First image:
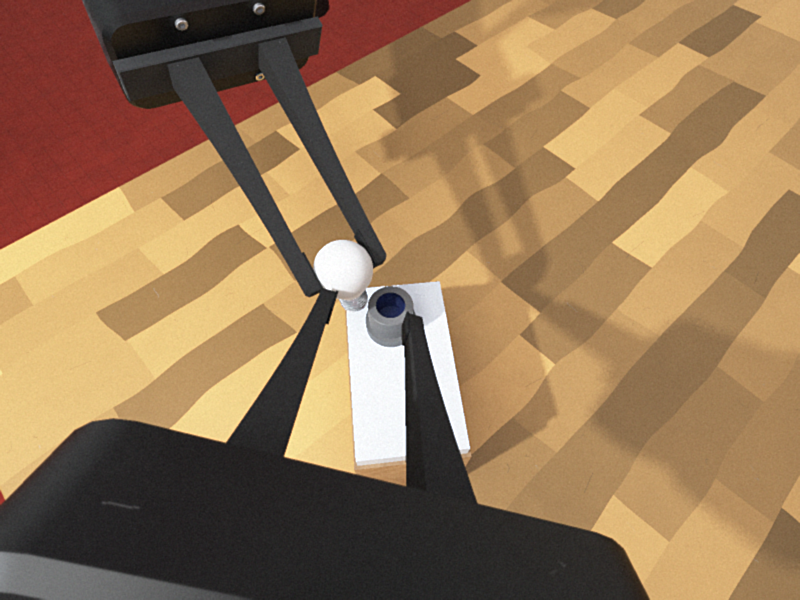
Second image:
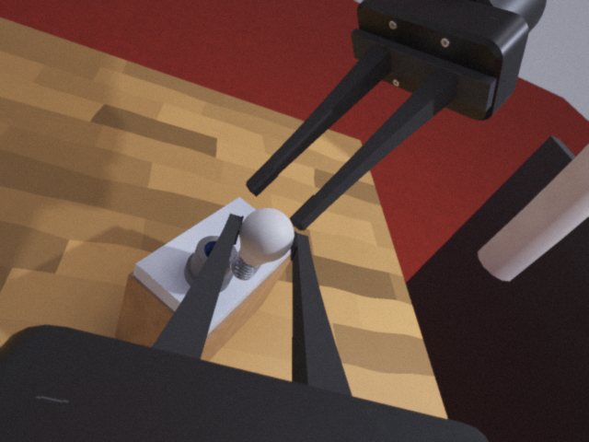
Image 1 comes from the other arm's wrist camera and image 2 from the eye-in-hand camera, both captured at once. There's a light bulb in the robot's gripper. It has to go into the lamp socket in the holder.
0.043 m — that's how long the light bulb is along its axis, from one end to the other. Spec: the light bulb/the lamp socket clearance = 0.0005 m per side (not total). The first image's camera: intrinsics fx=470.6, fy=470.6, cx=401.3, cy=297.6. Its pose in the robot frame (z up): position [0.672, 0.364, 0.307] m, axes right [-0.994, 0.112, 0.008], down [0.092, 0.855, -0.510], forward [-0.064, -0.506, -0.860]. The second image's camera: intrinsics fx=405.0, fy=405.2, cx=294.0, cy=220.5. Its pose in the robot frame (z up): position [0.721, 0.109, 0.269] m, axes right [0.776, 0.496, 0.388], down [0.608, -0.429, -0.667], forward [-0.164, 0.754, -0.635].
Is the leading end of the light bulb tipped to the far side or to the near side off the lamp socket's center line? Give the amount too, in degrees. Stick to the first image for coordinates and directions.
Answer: Far side, 3.1 degrees
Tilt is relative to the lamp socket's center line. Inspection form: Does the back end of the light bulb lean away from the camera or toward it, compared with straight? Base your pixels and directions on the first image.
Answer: The back end leans 3.1° toward the camera.
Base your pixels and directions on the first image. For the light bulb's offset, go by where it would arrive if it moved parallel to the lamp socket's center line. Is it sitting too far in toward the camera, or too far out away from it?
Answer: Too far out away from it
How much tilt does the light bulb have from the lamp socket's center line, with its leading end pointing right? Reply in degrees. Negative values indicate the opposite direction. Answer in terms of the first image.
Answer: 5.1
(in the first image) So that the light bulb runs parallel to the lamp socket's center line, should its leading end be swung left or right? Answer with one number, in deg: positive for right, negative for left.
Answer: -5.1
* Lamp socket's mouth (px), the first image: (390, 305)
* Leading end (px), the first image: (354, 300)
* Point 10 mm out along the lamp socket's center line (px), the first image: (390, 294)
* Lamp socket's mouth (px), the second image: (217, 251)
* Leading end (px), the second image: (241, 270)
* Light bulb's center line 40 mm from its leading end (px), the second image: (276, 222)
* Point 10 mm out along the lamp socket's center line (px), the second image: (222, 239)
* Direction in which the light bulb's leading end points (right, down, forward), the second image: [-0.48, 0.63, 0.61]
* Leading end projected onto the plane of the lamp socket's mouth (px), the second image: (239, 274)
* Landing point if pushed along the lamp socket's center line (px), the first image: (355, 304)
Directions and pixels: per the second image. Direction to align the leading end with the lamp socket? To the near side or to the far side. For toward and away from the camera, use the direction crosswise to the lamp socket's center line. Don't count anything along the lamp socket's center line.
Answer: Far side
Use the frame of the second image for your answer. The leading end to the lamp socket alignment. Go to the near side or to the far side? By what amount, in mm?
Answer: Far side, 8 mm
